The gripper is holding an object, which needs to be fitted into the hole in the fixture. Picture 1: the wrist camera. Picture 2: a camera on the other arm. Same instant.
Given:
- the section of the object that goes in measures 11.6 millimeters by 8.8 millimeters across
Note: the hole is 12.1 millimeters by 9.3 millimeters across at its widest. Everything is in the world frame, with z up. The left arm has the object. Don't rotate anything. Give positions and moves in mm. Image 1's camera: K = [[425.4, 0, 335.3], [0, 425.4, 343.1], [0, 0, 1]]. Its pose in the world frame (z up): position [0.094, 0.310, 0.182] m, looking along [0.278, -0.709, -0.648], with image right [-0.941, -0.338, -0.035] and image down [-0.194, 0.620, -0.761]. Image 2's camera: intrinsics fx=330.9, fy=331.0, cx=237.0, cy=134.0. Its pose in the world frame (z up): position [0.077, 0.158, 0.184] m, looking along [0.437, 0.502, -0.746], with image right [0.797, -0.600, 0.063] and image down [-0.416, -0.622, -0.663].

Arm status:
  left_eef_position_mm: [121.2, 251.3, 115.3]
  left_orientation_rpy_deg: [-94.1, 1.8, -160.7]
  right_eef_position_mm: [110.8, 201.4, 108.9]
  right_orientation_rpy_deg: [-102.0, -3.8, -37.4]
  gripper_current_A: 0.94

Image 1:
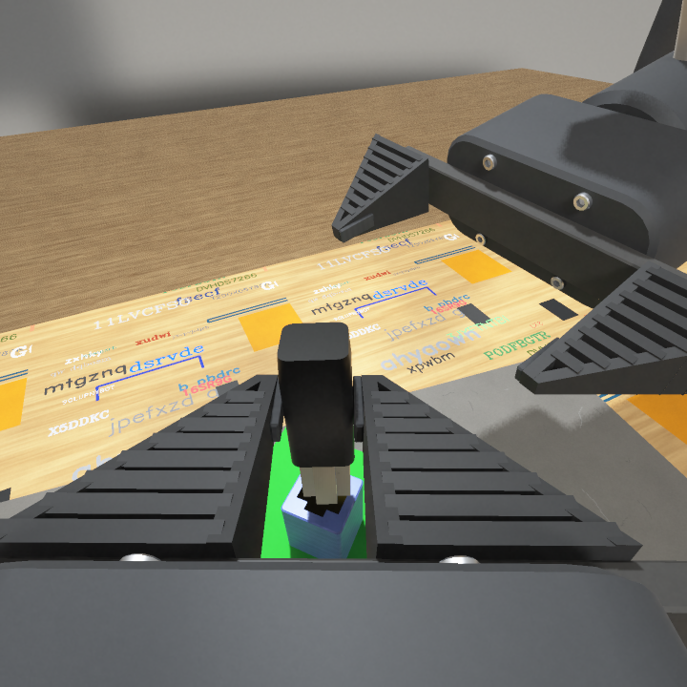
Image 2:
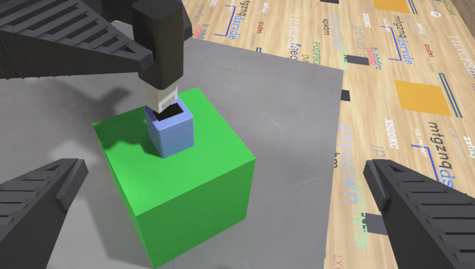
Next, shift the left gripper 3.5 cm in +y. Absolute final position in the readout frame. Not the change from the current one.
[121.2, 286.3, 115.3]
